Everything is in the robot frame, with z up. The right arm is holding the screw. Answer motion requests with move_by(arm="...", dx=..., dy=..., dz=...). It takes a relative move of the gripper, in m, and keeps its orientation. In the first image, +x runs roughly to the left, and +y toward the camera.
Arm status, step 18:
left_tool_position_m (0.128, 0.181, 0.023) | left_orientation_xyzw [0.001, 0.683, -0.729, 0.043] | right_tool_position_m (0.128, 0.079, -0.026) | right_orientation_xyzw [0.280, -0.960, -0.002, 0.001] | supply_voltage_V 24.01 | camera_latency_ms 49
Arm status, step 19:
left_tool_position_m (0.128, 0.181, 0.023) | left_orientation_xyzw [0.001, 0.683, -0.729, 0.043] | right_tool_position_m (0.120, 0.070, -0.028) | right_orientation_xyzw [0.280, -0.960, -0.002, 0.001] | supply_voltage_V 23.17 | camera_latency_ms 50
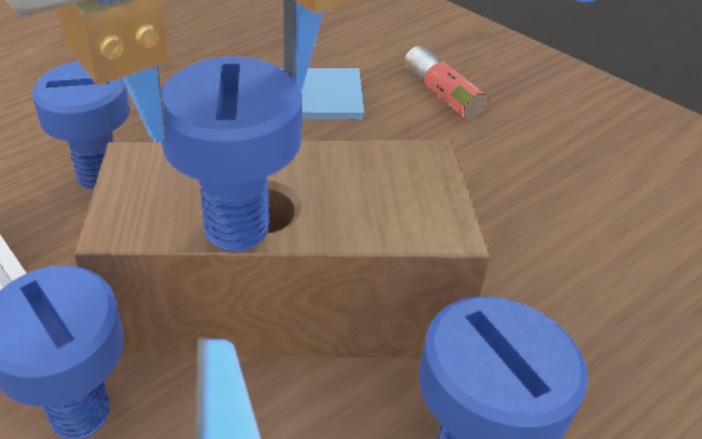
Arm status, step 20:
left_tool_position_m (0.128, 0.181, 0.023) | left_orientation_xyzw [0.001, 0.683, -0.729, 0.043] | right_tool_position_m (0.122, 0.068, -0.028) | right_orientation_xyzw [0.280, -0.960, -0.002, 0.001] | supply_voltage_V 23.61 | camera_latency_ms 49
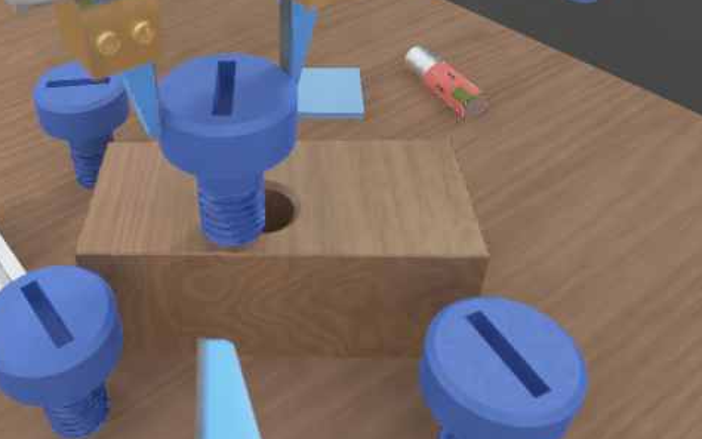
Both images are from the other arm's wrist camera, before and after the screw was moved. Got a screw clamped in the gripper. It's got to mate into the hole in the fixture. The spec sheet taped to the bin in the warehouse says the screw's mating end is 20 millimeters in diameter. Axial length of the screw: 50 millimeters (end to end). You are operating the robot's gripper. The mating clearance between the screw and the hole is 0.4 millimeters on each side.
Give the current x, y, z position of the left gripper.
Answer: (0.128, 0.181, 0.023)
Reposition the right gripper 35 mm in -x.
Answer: move_by(arm="right", dx=-0.035, dy=0.000, dz=0.000)
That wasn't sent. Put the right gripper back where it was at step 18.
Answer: move_by(arm="right", dx=0.006, dy=0.011, dz=0.002)
